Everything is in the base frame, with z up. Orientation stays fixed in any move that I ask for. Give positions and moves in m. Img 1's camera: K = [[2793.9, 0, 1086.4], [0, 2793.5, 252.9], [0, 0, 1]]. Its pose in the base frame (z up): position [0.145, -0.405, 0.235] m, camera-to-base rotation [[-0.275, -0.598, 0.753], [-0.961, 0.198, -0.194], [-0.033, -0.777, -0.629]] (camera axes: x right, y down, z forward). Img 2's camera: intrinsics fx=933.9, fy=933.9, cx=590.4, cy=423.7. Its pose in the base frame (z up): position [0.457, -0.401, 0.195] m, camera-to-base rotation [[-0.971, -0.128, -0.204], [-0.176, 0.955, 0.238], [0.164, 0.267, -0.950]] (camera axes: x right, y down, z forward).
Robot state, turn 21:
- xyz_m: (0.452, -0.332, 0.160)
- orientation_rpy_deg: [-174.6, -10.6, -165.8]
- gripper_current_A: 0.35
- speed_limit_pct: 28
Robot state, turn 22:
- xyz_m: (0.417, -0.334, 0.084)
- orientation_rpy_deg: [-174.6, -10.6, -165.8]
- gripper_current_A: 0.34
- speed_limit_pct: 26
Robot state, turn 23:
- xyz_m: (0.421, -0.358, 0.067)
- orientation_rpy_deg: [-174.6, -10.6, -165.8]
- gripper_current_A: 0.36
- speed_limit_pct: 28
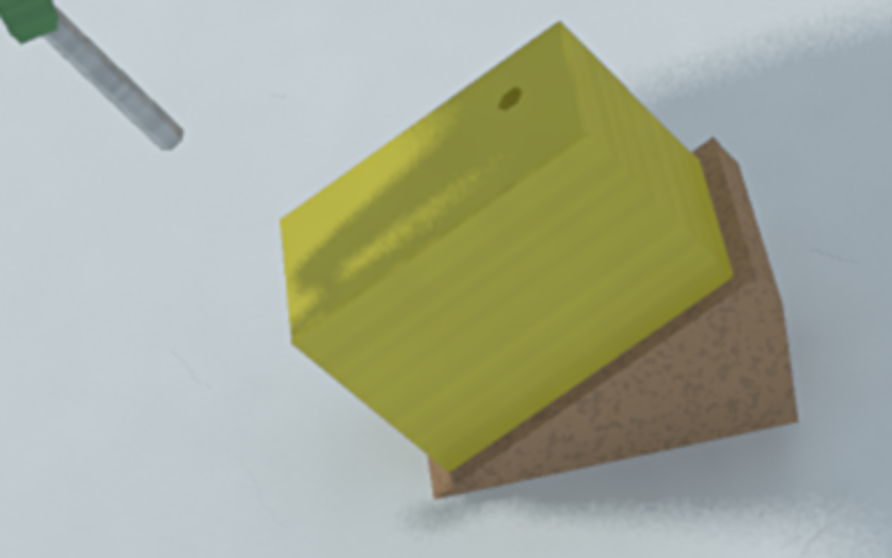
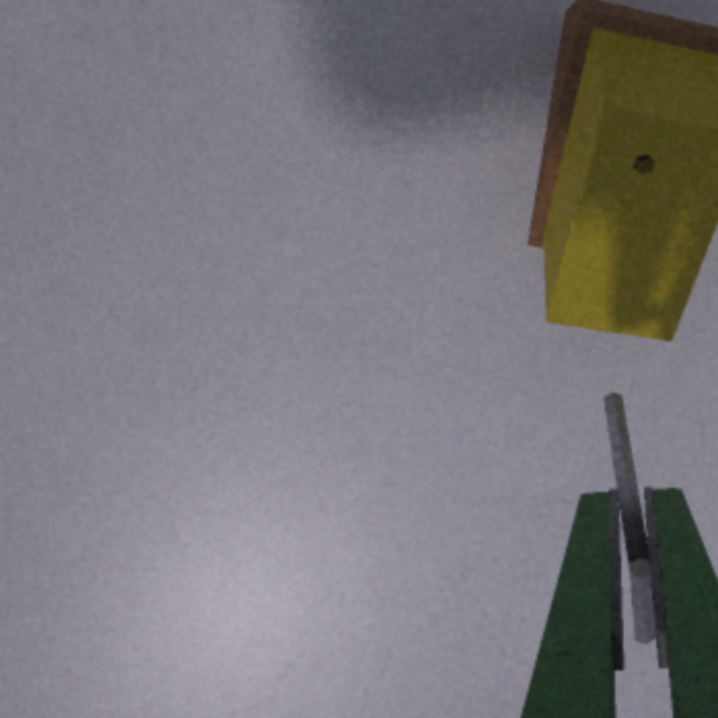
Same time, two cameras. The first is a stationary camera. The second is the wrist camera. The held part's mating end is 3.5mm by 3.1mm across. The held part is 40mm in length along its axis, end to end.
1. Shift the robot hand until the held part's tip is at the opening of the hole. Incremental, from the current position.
(0.001, -0.038, -0.004)
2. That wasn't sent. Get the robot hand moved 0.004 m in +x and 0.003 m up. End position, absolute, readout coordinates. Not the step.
(0.425, -0.358, 0.070)
